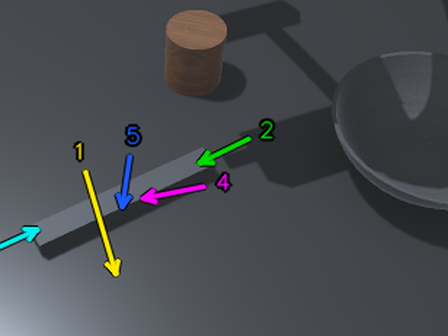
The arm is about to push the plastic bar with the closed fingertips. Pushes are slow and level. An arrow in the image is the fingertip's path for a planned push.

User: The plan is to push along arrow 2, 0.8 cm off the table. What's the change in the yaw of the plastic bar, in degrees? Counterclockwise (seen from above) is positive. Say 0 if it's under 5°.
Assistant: 0
